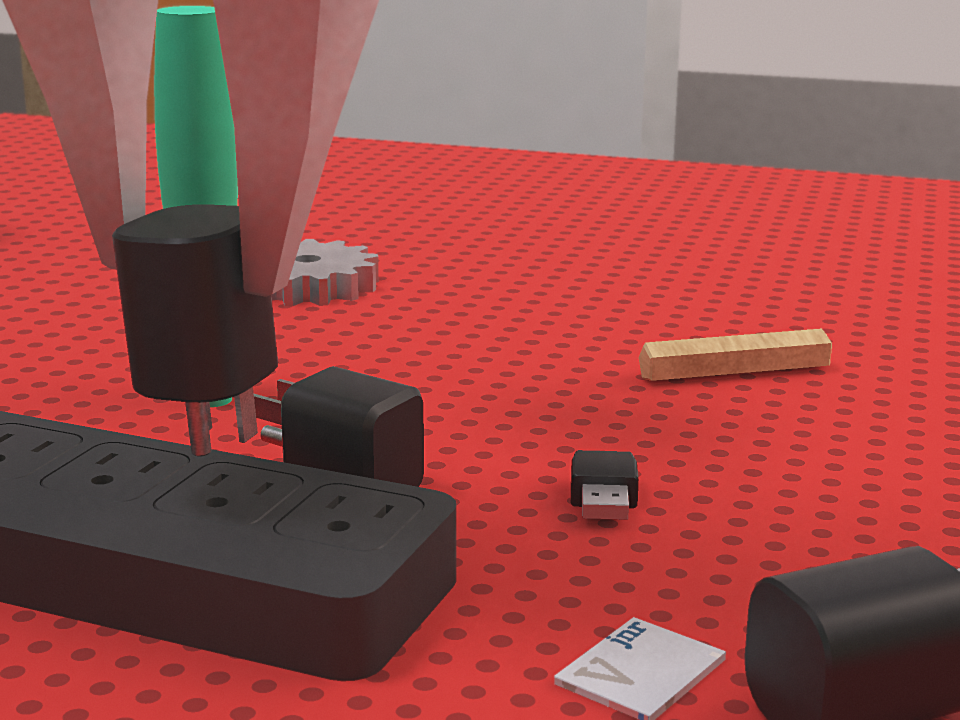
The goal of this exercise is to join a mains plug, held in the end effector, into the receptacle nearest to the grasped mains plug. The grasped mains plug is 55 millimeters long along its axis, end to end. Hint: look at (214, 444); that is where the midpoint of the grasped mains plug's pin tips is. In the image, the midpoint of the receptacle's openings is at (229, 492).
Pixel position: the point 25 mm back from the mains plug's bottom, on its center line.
(203, 344)
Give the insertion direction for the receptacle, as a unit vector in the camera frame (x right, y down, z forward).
[-0.01, 0.94, 0.35]
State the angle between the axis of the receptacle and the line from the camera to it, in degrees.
65
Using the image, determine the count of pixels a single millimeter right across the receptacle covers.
4.2
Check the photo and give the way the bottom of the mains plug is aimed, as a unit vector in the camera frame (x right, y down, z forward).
[0.05, 0.94, 0.33]
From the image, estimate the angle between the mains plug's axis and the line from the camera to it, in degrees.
69
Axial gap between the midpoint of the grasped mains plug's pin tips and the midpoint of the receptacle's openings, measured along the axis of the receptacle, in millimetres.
12.8 mm
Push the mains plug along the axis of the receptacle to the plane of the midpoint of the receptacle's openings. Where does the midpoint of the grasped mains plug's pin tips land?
(217, 492)
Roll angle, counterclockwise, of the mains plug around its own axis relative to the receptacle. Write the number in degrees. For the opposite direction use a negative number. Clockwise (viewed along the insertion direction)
0
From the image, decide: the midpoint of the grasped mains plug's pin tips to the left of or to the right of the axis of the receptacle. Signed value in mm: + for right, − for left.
-2.8
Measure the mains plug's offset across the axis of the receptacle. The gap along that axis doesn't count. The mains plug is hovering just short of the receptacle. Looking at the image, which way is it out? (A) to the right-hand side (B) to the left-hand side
B
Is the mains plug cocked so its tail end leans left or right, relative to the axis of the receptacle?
left
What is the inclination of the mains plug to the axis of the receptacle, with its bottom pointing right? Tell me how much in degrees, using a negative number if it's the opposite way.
3
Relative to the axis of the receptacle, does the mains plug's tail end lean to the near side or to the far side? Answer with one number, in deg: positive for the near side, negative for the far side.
-2
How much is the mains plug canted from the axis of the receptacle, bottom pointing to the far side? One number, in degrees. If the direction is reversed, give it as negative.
-2
